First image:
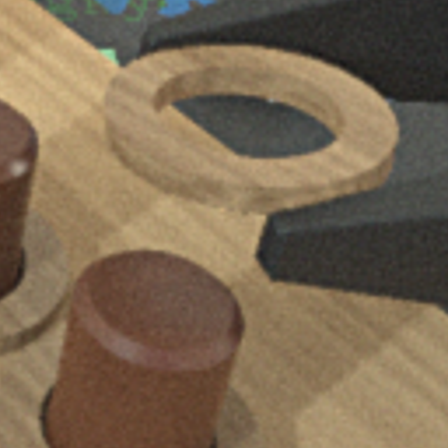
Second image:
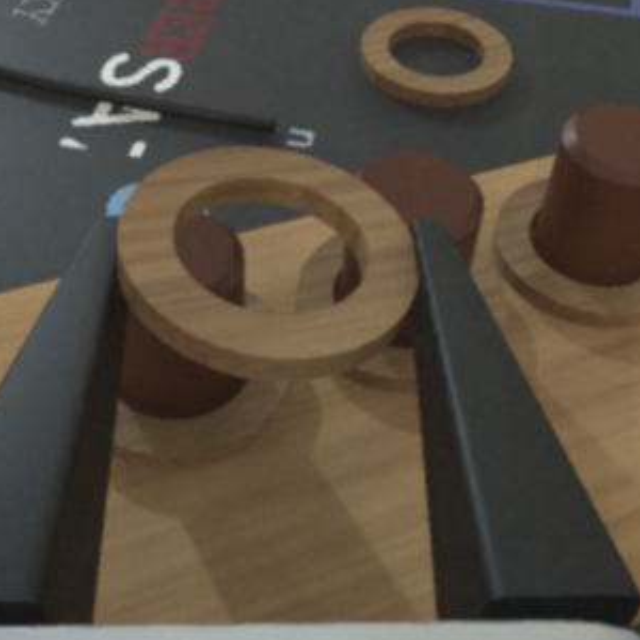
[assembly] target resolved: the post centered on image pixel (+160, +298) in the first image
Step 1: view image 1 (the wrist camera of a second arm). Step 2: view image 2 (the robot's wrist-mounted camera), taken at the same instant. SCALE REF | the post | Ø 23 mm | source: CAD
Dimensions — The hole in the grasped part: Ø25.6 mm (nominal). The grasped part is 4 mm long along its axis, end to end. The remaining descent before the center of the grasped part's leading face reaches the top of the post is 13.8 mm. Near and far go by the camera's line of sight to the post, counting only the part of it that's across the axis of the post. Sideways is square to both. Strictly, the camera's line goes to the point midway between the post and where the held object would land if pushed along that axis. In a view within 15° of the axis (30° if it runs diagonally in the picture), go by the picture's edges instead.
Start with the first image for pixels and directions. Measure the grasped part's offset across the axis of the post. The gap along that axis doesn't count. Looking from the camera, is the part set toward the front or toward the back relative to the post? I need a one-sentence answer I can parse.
It is set toward the back.

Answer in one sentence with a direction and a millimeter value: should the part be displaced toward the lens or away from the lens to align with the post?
It should be displaced 21 mm toward the lens.

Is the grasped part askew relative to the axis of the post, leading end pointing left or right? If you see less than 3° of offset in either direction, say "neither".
Right

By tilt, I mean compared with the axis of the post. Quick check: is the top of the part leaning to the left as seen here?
Yes.

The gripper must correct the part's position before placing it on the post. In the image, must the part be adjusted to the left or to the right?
To the left

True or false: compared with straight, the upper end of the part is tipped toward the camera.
False

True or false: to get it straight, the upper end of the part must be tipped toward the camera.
True
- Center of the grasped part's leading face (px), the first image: (243, 138)
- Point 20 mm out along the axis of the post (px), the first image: (188, 185)
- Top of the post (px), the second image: (169, 250)
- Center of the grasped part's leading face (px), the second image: (267, 265)
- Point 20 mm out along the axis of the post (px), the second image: (159, 148)
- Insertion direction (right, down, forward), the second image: [-0.05, 0.70, 0.71]
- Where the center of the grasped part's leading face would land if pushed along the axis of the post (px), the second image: (266, 332)
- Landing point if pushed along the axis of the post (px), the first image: (223, 212)
